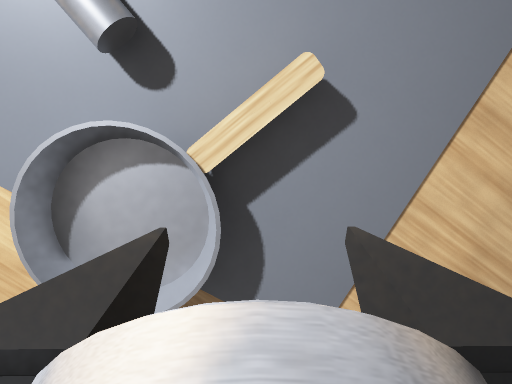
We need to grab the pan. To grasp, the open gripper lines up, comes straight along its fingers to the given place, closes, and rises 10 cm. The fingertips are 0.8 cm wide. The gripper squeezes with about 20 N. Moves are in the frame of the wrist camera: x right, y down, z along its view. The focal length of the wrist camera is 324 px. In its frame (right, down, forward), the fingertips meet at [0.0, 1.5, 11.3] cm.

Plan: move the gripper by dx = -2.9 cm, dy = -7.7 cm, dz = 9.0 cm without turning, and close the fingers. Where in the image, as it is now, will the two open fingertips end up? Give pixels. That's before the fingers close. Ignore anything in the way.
[160, 94] and [259, 93]

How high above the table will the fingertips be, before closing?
5.1 cm

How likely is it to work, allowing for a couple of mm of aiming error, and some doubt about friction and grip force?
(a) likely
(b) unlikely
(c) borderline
b

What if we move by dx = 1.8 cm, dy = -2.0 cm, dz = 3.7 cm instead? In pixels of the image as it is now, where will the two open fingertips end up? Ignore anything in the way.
[229, 181] and [363, 180]

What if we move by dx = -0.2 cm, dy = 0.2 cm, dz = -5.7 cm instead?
[67, 293] and [427, 290]

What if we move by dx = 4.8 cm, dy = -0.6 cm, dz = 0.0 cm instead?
[306, 219] and [485, 218]

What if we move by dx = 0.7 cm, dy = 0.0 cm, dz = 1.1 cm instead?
[193, 231] and [356, 230]

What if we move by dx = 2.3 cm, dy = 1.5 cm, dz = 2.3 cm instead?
[237, 264] and [384, 263]

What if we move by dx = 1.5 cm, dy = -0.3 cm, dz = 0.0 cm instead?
[210, 227] and [388, 225]

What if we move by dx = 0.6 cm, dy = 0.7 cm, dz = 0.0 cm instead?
[184, 256] and [362, 255]

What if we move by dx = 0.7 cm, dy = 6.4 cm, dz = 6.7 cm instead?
[213, 334] and [325, 333]
